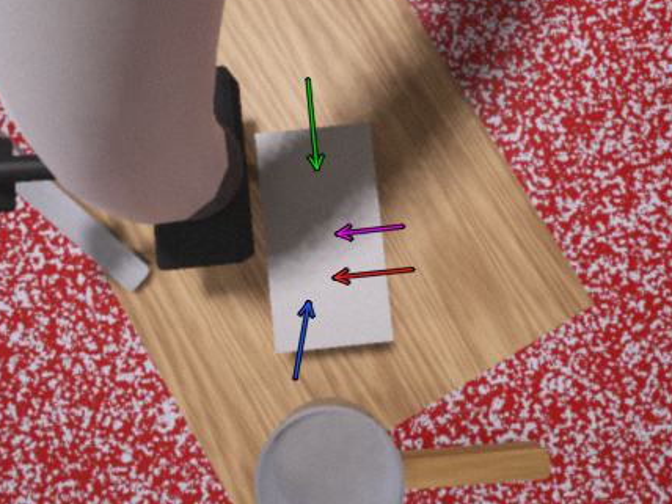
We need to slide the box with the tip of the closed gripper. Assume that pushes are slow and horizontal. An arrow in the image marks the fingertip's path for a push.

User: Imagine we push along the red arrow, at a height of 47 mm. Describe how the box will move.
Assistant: It slides, and turns clockwise by about 25° (seen from above).
